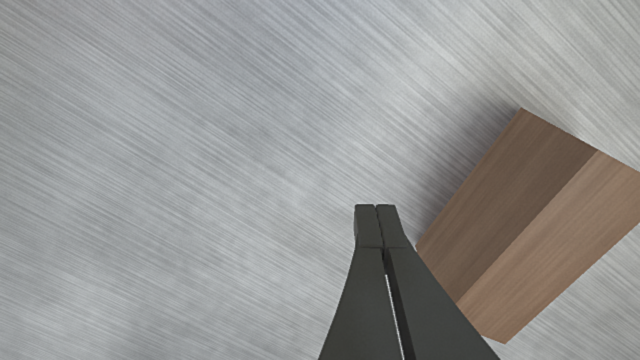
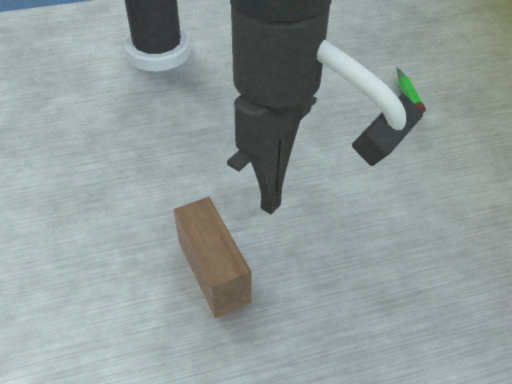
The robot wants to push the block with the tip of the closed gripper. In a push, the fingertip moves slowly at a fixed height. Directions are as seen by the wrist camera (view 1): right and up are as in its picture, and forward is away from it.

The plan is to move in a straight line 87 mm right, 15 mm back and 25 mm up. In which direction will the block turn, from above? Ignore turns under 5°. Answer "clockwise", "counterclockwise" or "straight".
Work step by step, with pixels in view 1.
The push goes from (374, 217) to (613, 155).
In view 1, it goes mostly right.
The center of mass is at (513, 225). Projected to the push's height, it's at (532, 248).
The push's line passes above the center of mass.
Pushing right, above the center of mass, turns it clockwise.
Answer: clockwise

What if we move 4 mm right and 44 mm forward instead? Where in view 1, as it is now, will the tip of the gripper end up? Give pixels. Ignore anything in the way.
(369, 208)

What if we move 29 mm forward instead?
(364, 210)

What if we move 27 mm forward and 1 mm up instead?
(365, 208)

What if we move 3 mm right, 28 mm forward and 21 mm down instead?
(370, 253)

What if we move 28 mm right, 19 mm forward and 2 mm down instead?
(427, 216)
